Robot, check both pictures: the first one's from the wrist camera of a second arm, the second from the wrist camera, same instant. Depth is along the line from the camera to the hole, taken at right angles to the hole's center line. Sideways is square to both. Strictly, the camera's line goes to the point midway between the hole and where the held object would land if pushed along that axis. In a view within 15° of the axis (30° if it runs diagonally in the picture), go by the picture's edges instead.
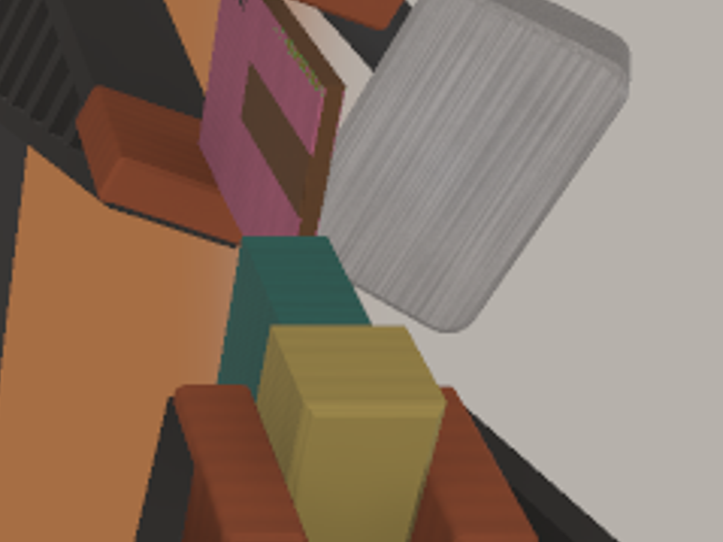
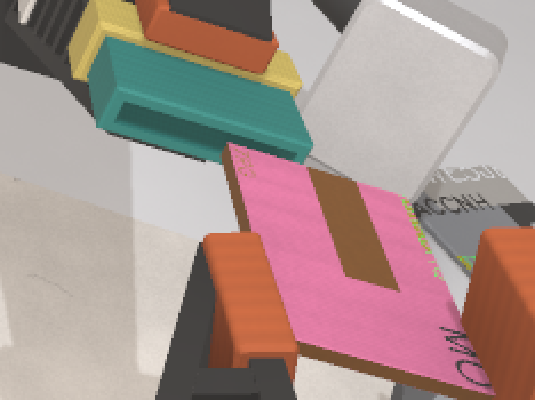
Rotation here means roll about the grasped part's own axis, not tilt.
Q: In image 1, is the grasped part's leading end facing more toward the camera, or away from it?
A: Toward
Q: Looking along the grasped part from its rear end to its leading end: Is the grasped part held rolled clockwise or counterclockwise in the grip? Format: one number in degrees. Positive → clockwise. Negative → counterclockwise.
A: +20
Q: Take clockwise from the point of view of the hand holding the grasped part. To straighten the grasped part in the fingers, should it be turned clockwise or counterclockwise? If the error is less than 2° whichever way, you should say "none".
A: Counterclockwise
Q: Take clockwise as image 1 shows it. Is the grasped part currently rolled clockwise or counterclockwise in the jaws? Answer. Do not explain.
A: Counterclockwise
